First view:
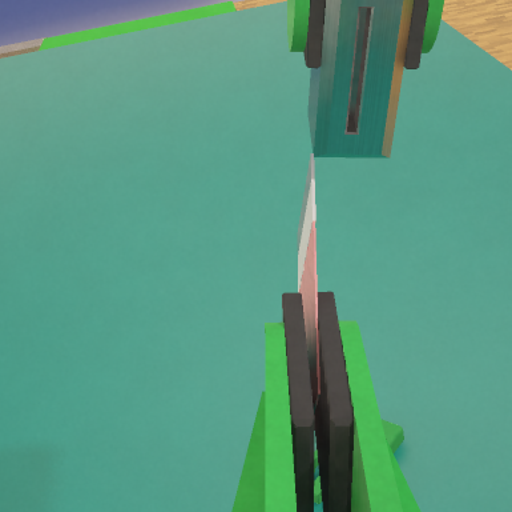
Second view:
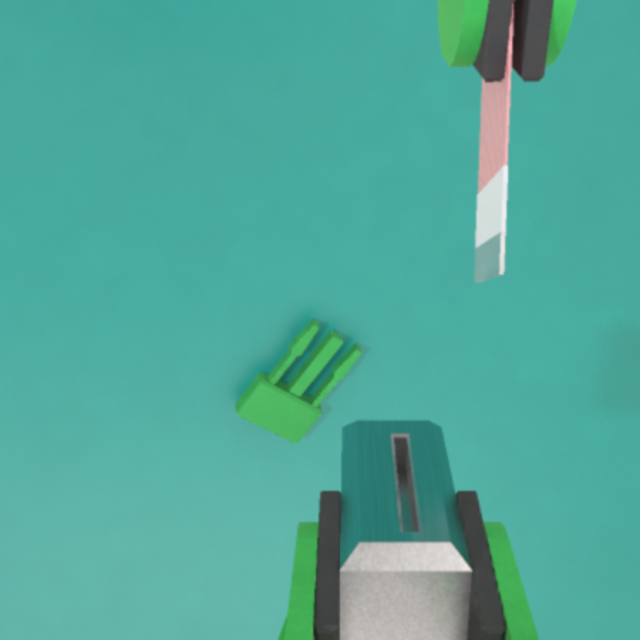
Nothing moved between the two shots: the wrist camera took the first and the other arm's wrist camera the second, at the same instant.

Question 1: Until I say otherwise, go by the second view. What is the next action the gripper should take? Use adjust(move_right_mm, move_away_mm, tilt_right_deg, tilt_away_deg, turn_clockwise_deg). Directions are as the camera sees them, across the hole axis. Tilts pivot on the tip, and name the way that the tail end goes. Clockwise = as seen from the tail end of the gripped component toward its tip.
adjust(-7.6, -9.2, 1, -20, -1)
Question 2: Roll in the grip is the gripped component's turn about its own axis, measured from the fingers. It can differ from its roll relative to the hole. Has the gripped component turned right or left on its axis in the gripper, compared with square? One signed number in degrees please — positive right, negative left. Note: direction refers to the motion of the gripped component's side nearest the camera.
-4
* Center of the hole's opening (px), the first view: (358, 74)
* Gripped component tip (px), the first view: (305, 196)
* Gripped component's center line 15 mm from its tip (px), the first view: (307, 295)
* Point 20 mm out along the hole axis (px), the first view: (376, 147)
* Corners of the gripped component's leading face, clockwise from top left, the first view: (310, 154), (313, 155), (300, 232), (297, 232)
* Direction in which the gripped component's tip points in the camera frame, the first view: [0.03, -0.84, 0.54]
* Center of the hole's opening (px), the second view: (405, 477)
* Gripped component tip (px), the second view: (487, 279)
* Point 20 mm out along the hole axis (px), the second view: (410, 298)
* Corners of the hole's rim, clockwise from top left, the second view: (393, 434), (406, 434), (419, 530), (403, 529)
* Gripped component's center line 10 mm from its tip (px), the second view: (491, 182)
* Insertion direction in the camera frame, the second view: [0.00, 0.89, 0.45]
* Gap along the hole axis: 19 mm
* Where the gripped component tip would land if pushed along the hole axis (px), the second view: (475, 442)
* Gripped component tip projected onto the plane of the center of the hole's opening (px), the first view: (297, 121)
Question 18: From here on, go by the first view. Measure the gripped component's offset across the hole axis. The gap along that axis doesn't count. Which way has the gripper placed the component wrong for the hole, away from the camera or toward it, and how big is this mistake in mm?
Away from the camera, 6 mm.
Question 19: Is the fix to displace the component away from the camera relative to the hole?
No
